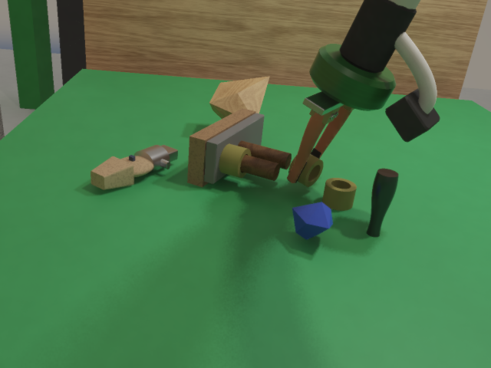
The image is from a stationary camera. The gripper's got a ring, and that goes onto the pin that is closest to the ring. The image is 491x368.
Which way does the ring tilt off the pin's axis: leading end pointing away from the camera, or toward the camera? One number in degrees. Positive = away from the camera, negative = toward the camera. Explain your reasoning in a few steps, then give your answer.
If it were straight, the ring would be seen about 75° from end-on
It's seen about 64° from end-on
Its tail end leans 75 - 64 = 11° toward the camera, so its leading end points away from the camera
Answer: 11
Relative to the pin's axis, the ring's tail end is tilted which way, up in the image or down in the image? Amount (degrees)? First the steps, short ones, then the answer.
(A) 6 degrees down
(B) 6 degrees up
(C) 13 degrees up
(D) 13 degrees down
Leading end at x=297, y=164
20 mm back along its center line: x=313, y=172
If it were straight, that would be at x=315, y=169
The difference has a component of 4.4 px down in the image
At about 0.97 px/mm, that's 4.4 / 0.97 = 4.5 mm
Its tail end leans asin(4.5 / 20) = 13° that way, so its leading end points up in the image
Answer: D
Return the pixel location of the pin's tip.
x=288, y=161
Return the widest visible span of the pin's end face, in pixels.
17 px
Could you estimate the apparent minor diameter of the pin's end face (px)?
5 px
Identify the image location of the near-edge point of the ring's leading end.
x=291, y=161
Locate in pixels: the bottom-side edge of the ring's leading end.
x=291, y=177
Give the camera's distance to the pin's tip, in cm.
51.1 cm
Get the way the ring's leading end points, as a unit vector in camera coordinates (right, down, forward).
[-0.73, -0.46, 0.50]
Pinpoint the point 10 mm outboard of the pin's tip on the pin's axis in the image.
x=297, y=163
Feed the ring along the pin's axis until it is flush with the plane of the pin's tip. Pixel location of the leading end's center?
x=288, y=161
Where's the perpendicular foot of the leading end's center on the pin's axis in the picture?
x=298, y=164
